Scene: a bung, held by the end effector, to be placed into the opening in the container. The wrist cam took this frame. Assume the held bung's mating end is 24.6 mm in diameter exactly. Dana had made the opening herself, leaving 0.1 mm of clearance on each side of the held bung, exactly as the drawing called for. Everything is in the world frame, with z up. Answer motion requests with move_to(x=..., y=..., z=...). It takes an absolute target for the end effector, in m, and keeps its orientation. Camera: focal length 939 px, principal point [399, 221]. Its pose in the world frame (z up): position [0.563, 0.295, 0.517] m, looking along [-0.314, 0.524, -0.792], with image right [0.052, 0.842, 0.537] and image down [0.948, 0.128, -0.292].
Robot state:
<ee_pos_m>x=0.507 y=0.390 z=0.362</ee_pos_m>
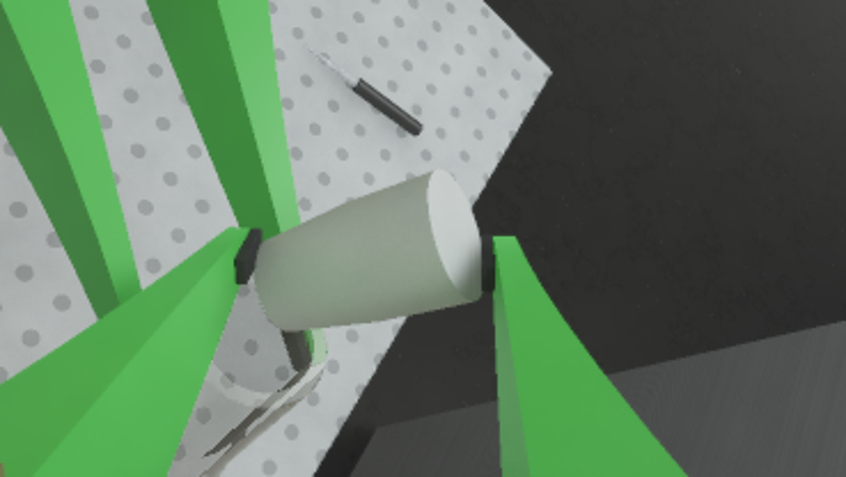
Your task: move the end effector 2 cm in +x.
move_to(x=0.527, y=0.390, z=0.362)
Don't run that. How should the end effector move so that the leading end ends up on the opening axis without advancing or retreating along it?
move_to(x=0.515, y=0.388, z=0.364)
